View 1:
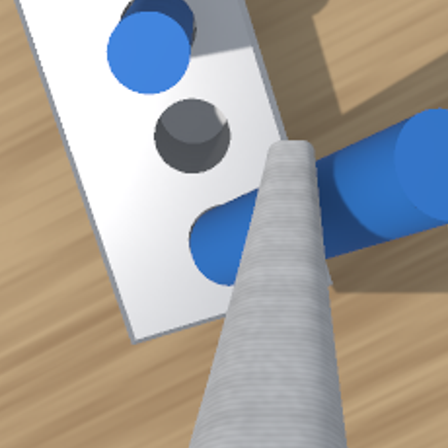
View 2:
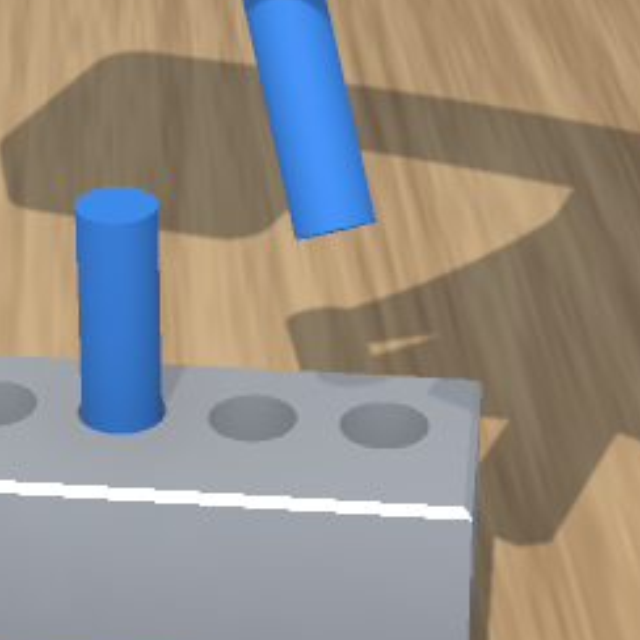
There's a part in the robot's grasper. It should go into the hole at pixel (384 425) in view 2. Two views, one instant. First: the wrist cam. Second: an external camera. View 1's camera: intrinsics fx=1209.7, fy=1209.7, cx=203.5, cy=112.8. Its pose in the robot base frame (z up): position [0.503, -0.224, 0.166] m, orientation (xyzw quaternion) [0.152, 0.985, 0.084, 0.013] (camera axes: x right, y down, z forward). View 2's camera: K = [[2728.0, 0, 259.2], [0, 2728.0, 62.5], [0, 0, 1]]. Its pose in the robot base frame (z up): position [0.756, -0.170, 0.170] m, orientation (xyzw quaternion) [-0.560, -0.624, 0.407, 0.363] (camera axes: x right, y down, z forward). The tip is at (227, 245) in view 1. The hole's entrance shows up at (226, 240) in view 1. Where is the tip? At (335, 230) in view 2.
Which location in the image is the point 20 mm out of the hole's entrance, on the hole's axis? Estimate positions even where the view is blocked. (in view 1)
(229, 291)
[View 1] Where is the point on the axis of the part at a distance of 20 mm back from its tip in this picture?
(309, 215)
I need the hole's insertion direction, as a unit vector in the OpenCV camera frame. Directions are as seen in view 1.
[0.00, -0.17, 0.99]
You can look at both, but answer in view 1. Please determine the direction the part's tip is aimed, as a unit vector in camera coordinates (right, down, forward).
[-0.35, 0.24, 0.91]
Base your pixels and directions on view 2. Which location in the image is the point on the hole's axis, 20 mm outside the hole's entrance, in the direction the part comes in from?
(387, 254)
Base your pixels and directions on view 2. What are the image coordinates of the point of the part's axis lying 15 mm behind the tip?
(303, 86)
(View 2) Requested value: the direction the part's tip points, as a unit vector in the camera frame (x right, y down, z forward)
[0.22, 0.97, -0.09]
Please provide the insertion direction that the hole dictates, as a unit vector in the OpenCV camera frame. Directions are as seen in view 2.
[0.00, 0.91, 0.40]
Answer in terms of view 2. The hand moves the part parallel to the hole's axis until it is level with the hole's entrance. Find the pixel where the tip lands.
(334, 415)
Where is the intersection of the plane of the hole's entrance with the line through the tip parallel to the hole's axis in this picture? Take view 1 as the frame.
(224, 197)
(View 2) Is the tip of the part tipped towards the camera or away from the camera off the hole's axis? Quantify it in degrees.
29° towards
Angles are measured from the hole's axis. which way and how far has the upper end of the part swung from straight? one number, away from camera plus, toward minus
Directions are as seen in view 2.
+29°
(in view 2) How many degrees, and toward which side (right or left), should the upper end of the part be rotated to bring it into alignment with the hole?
13° to the right
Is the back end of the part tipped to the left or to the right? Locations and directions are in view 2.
left
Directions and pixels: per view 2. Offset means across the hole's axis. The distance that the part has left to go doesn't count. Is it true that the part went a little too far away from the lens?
Yes
